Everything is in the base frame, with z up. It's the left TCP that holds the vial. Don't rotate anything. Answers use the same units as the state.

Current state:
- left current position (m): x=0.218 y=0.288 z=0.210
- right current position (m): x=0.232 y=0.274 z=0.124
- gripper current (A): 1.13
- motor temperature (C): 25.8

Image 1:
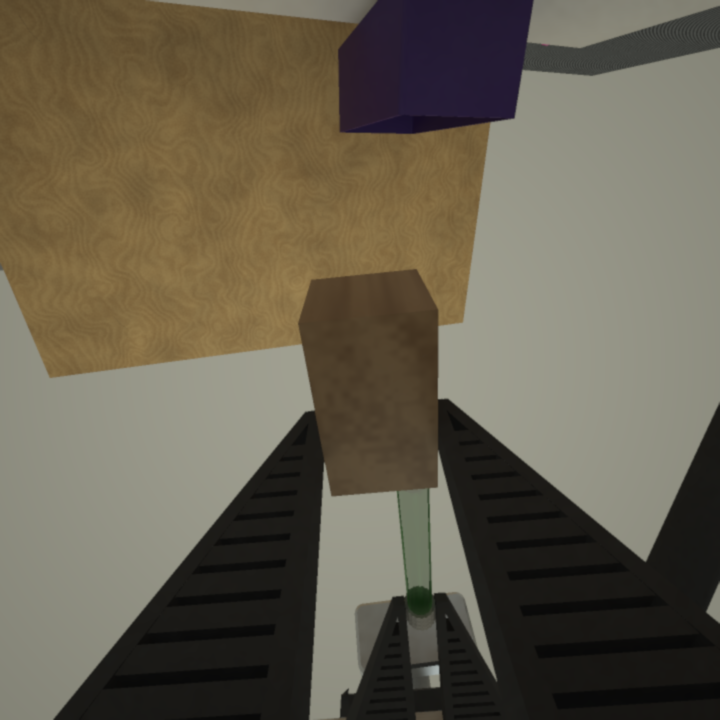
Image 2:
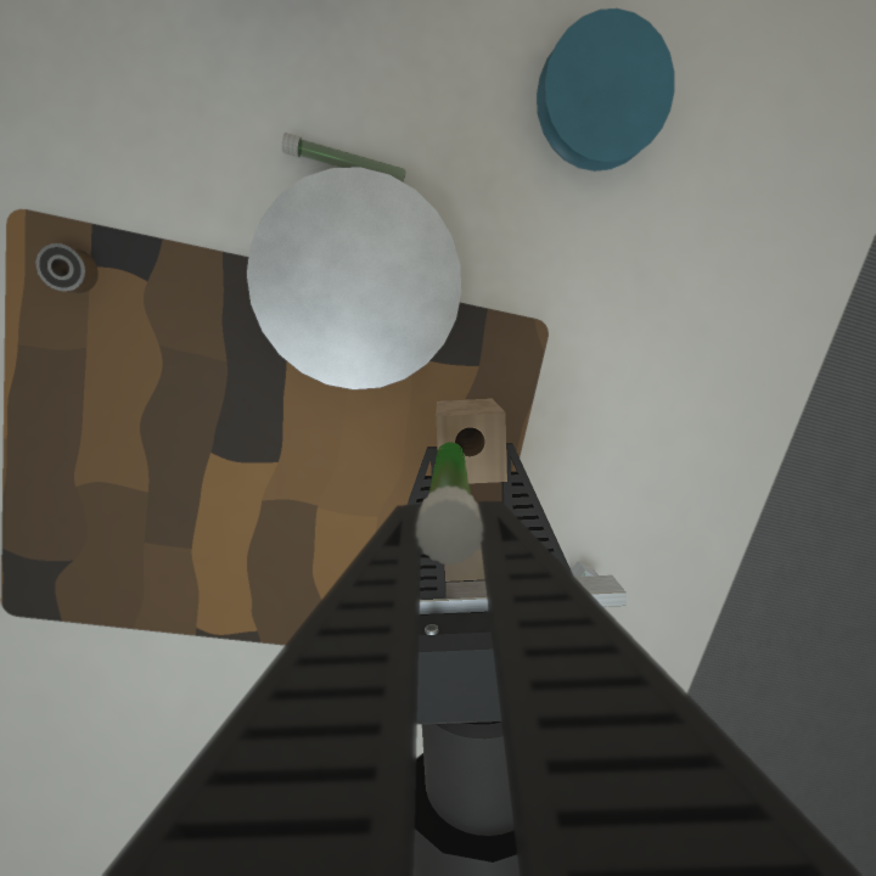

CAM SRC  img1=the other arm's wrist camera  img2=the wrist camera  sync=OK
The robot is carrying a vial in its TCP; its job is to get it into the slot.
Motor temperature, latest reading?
25.8 C
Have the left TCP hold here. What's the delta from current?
x=0.000 y=0.000 z=0.000
